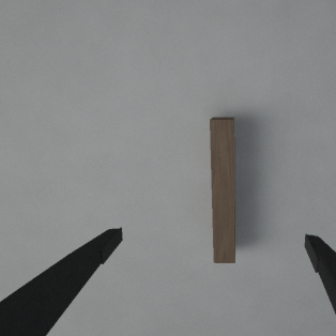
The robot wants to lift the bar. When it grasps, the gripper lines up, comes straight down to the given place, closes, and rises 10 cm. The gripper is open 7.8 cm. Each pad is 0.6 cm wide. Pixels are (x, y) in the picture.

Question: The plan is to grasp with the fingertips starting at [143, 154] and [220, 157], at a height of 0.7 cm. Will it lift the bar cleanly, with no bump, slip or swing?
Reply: No.
